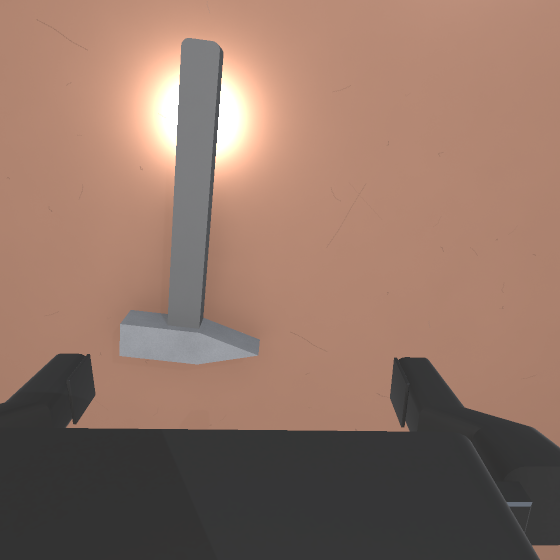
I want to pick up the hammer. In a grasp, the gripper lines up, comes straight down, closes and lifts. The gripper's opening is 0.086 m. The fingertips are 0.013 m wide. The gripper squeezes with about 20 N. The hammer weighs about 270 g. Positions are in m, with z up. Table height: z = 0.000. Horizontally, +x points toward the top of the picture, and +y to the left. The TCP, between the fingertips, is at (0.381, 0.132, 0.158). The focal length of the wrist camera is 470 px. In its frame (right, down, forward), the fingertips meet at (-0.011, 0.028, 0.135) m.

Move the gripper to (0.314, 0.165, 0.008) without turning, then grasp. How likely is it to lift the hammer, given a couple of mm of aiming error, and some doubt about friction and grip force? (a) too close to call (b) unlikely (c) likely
b
